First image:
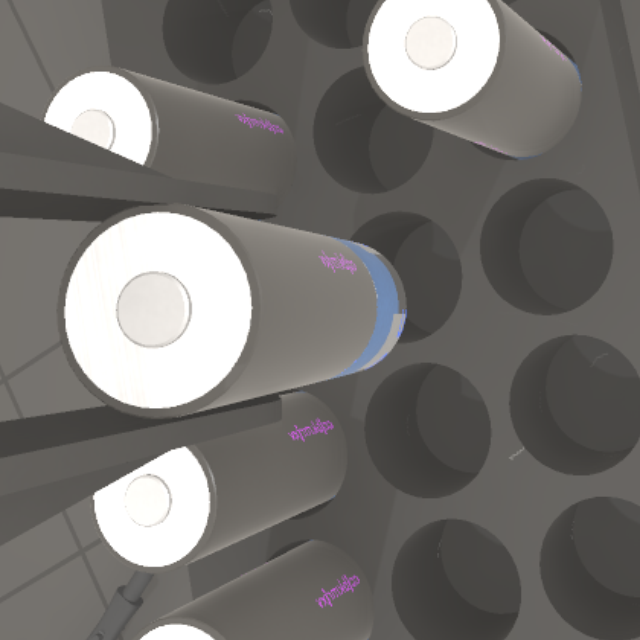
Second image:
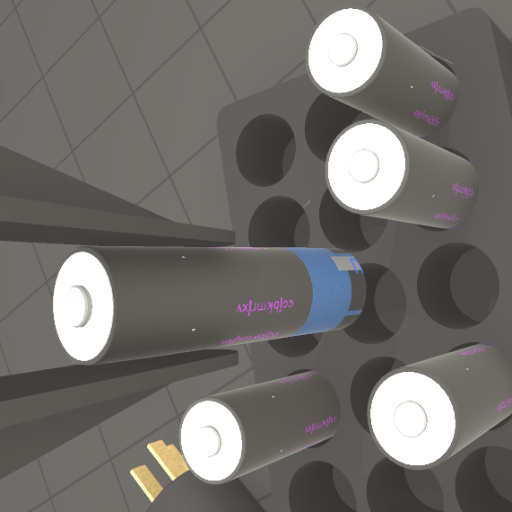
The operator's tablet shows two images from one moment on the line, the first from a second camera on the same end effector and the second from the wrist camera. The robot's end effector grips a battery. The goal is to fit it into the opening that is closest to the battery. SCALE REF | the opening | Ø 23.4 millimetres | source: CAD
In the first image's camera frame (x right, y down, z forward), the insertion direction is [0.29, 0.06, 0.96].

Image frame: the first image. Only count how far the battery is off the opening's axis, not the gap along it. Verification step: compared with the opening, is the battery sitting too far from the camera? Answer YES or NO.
YES
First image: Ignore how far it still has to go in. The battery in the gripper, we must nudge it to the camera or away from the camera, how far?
To the camera, 1.4 mm.
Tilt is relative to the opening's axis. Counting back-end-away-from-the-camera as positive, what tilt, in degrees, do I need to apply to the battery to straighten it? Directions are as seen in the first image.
9 degrees
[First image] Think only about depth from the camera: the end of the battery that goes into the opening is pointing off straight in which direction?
Away from the camera
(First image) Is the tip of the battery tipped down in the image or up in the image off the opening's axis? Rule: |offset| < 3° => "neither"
neither
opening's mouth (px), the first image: (399, 277)
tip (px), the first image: (341, 307)
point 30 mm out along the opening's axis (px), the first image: (328, 277)
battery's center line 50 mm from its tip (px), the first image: (229, 308)
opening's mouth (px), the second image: (369, 303)
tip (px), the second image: (334, 288)
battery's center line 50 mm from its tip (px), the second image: (175, 299)
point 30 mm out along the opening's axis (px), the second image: (314, 308)
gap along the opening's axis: 22.1 mm
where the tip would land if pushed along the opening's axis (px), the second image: (373, 287)
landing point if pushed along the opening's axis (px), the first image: (392, 303)
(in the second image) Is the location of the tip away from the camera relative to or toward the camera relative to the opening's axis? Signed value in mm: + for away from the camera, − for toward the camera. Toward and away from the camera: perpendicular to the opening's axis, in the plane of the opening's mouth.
-1.5
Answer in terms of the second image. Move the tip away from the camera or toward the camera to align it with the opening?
away
